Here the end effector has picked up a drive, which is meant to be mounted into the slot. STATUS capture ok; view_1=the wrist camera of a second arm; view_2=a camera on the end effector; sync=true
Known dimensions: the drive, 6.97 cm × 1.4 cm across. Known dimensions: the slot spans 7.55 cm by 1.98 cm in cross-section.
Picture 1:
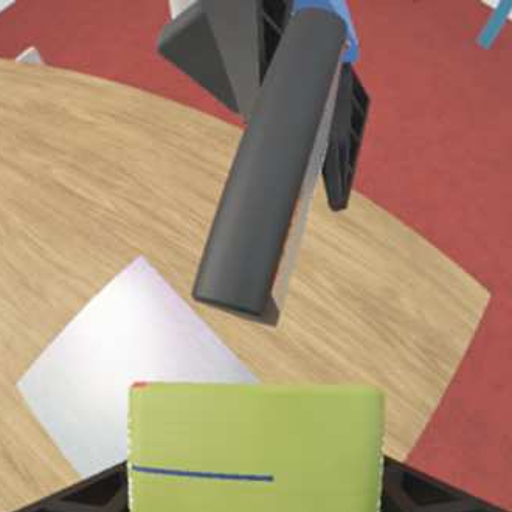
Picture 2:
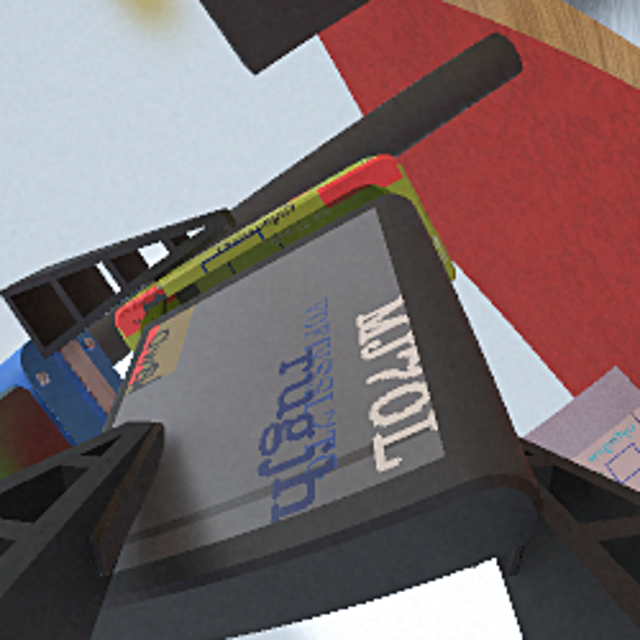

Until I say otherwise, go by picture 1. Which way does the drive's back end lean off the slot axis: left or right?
right

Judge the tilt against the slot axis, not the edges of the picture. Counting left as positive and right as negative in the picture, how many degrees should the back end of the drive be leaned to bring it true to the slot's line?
14°

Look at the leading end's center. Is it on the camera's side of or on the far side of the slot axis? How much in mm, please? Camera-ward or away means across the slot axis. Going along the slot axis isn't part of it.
3.1 mm to the far side

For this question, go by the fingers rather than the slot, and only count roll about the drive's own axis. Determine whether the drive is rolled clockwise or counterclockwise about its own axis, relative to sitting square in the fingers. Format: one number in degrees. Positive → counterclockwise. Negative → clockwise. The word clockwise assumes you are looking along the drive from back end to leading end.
31

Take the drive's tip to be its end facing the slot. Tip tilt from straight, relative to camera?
10° away from the camera.

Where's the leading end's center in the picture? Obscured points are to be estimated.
(246, 318)

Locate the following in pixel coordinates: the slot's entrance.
(248, 386)

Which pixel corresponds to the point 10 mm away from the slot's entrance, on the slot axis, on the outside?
(249, 346)

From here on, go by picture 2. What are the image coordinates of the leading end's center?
(274, 286)

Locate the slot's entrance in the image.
(270, 282)

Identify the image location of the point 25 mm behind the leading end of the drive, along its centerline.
(267, 352)

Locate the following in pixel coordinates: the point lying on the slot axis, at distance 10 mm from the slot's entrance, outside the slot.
(267, 290)

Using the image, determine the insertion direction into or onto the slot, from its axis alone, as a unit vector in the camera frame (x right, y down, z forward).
[0.02, -0.22, 0.98]

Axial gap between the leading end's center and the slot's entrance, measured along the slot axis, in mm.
17.9 mm

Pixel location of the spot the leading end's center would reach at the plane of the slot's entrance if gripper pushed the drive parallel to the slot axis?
(278, 272)

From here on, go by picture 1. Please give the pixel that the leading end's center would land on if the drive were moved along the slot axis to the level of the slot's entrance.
(244, 386)

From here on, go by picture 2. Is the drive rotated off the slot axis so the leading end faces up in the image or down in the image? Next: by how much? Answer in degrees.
17° up
